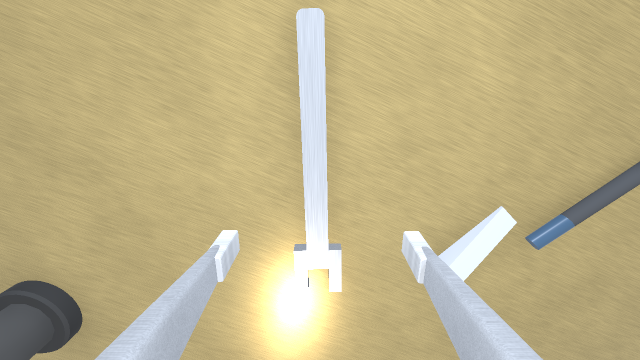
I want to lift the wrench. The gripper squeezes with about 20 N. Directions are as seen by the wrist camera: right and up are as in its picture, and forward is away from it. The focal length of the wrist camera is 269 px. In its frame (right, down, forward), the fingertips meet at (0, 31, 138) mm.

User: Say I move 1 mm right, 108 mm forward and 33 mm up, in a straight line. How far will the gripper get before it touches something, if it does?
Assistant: All the way
